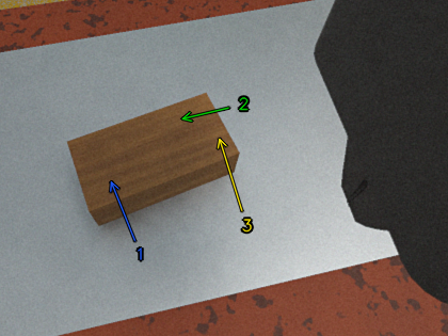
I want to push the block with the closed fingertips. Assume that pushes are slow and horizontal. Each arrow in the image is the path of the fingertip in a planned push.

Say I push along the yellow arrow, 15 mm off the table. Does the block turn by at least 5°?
Yes.
